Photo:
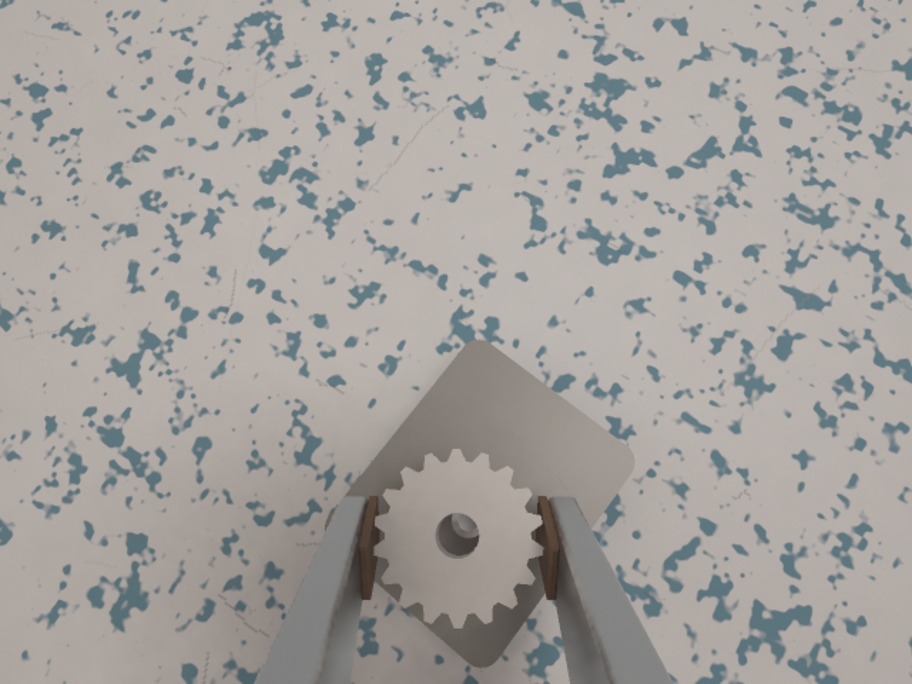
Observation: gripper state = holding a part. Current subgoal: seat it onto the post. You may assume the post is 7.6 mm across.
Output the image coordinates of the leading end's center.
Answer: (459, 533)
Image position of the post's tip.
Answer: (468, 521)
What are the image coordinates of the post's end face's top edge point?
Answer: (468, 510)
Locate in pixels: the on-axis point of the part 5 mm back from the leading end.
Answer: (457, 535)
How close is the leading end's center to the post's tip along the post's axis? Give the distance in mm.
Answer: Can't tell exactly from nearly end-on: roughly 0 to 9 mm. A look from the side would help.
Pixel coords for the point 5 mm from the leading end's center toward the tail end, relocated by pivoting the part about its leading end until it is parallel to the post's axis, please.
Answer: (458, 535)
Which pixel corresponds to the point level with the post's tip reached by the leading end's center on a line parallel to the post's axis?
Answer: (459, 533)
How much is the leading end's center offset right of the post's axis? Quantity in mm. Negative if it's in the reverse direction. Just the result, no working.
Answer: -2
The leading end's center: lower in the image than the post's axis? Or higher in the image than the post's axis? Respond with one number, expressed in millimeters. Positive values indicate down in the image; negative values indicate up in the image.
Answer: 3
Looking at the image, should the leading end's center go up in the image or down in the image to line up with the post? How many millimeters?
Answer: 3 mm up
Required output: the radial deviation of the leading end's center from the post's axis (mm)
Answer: 3
